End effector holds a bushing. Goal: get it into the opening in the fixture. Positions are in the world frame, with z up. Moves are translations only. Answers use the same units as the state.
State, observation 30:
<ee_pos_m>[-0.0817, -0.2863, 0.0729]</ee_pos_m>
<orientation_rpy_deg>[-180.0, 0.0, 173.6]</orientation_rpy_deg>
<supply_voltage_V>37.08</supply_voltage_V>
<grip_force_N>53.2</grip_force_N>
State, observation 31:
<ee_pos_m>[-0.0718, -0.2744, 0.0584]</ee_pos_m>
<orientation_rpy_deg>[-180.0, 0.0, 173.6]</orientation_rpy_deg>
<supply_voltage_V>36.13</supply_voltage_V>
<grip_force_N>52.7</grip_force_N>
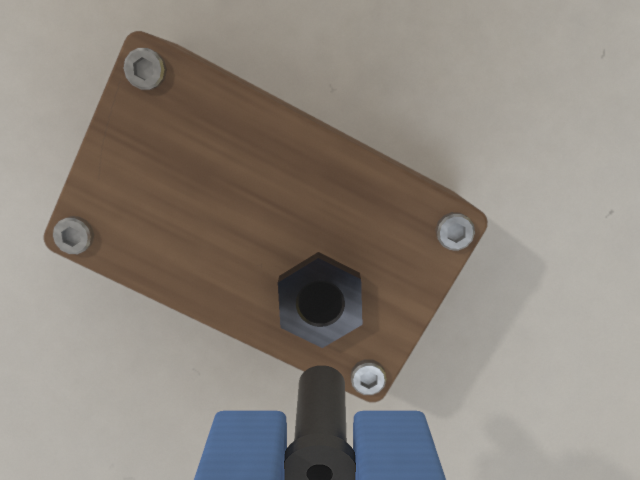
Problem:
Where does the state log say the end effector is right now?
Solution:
[-0.0718, -0.2744, 0.0584]
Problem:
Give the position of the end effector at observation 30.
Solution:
[-0.0817, -0.2863, 0.0729]
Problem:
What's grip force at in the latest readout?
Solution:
52.7 N
